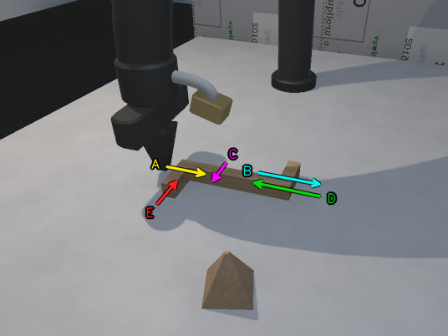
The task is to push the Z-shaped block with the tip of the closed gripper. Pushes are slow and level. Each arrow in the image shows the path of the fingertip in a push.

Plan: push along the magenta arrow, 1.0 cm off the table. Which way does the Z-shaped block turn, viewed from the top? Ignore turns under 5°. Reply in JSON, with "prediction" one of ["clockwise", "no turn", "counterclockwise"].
{"prediction": "counterclockwise"}

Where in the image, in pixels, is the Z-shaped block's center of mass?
[233, 178]

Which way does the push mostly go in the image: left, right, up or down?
down

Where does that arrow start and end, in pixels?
From [225, 163] to [213, 180]
